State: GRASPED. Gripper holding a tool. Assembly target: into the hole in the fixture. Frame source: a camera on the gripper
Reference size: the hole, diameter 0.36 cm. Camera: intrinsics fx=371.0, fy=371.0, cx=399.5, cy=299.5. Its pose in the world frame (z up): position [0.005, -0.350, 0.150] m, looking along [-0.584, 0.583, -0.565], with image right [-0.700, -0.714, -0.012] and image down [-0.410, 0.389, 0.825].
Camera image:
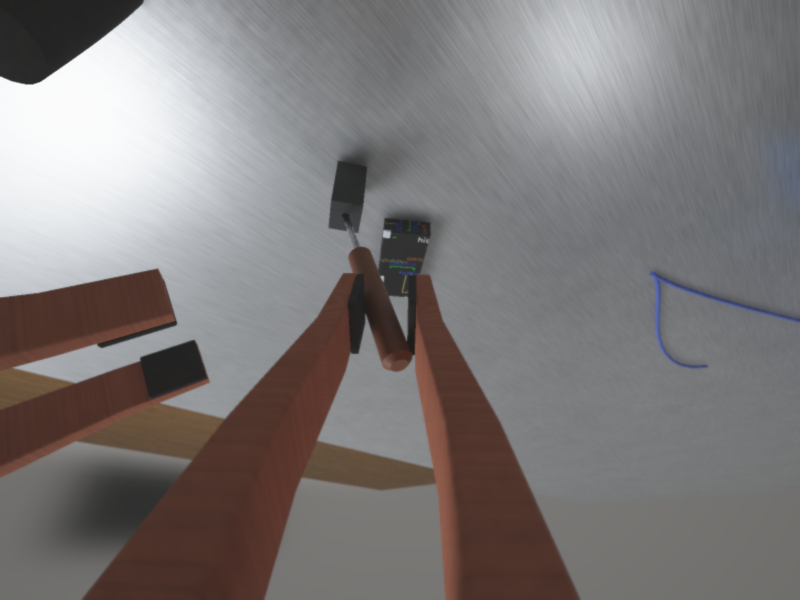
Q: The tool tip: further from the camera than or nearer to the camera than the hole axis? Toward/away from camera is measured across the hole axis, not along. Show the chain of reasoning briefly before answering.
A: Tip at [344, 213], hole at [345, 216]
Gap along the axis ≈ 0.2 mm
Pushed straight in, it lands at [344, 212]
Its miss has a component of 3.0 px nearer to the camera
Scale that way ≈ 1.57 px/mm
Offset = 3.0 / 1.57 = 1.9 mm
Answer: Nearer
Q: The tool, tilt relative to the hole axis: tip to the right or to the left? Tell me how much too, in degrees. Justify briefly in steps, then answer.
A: Tip at [344, 213]
50 mm back along its center line: [368, 279]
If it were straight, that would be at [332, 301]
The difference has a component of 32.1 px to the right
At about 2.62 px/mm, that's 32.1 / 2.62 = 12.3 mm
Its tail end leans asin(12.3 / 50) = 14° that way, so its tip points to the left
Answer: Left, 14°
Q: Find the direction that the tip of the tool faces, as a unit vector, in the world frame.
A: [0.07, 0.35, -0.93]
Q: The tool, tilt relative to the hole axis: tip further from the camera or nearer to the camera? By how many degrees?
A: Further, 15°
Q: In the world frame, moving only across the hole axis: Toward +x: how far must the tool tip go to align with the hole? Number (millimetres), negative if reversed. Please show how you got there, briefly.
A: Move to the right ≈ 0.9 mm, along [-0.84, -0.54, 0.00]
Move further from the camera ≈ 1.9 mm, along [-0.54, 0.84, 0.00]
x: 0.9 × -0.84 + 1.9 × -0.54 = -1.8 mm
Answer: -1.8
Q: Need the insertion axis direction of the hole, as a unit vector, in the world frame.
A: [0.00, 0.00, -1.00]
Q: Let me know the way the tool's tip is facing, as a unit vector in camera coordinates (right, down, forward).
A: [-0.28, -0.66, 0.69]
